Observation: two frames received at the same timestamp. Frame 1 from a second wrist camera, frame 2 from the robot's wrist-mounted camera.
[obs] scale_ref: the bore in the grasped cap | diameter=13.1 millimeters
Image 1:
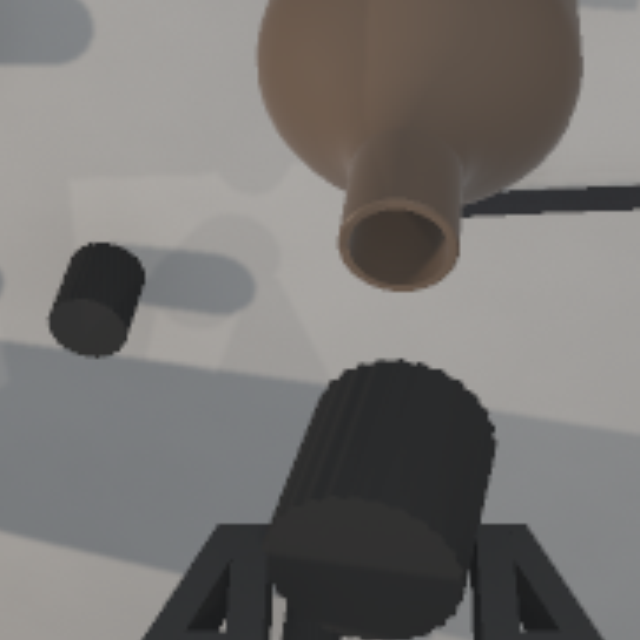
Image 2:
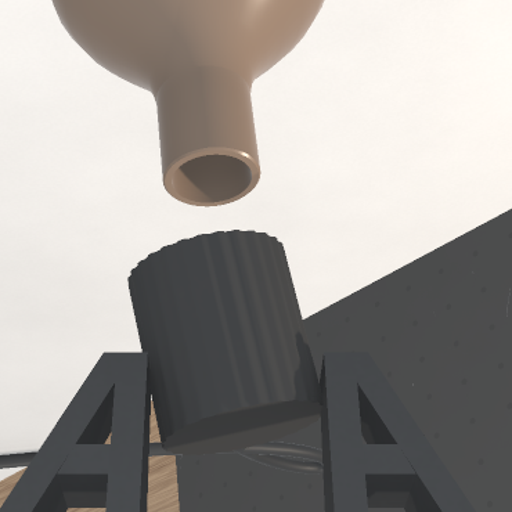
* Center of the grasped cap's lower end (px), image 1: (404, 433)
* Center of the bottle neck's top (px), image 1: (398, 248)
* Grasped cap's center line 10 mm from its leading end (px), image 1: (382, 506)
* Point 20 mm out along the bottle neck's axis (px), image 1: (381, 395)
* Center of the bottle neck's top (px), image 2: (211, 179)
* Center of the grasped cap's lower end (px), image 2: (206, 267)
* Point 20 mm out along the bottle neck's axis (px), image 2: (227, 325)
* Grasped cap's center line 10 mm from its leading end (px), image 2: (226, 354)
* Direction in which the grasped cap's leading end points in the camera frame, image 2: [-0.22, -0.93, 0.30]
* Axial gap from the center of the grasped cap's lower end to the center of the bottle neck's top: 17.0 mm
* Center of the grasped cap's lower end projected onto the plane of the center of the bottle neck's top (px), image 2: (193, 138)
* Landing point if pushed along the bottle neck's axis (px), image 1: (416, 310)
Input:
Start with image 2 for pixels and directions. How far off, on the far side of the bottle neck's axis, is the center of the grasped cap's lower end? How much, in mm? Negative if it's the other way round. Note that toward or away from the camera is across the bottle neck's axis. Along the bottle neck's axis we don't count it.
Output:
-8.1
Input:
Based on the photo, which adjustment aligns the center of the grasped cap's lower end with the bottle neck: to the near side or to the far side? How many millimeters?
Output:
8.1 mm to the far side
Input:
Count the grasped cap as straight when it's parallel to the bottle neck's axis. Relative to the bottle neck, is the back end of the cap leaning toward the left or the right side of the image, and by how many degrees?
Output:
Toward the right side, 7 degrees
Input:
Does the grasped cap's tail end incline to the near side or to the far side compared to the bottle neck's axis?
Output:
Far side
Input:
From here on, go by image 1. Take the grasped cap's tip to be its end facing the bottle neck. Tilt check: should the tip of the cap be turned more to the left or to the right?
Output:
left
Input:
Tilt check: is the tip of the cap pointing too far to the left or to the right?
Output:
right
